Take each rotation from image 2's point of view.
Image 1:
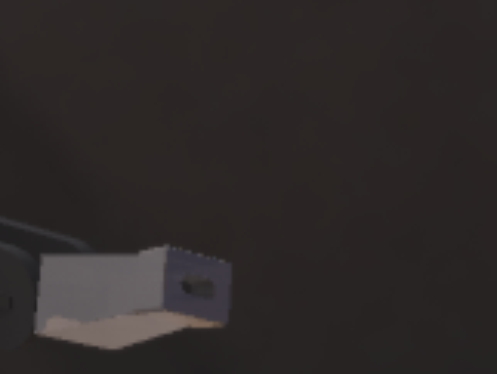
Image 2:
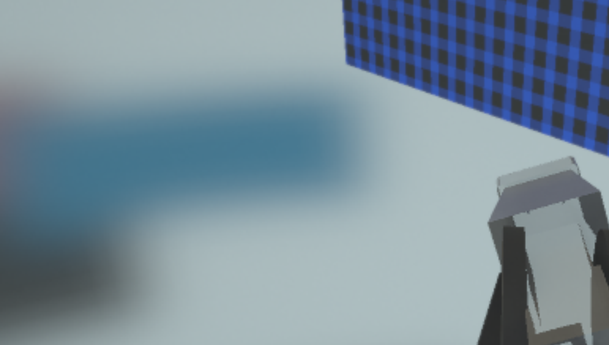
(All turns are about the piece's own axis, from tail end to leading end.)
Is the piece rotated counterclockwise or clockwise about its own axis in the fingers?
counterclockwise
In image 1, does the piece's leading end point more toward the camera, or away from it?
toward
